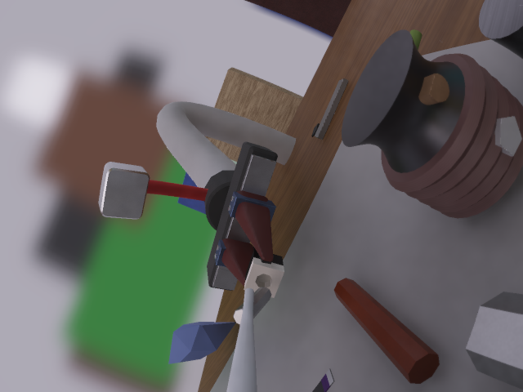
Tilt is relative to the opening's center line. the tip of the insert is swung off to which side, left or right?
right

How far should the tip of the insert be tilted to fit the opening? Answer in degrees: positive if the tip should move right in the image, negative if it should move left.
-17.8°

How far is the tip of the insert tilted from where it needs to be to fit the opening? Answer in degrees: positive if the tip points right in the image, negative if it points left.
+17.8°

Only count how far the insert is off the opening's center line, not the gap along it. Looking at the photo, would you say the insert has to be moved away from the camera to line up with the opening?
No

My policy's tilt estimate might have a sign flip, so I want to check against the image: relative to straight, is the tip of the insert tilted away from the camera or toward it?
The tip is tilted away from the camera.

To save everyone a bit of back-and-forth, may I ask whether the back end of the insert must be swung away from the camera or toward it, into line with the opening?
Away
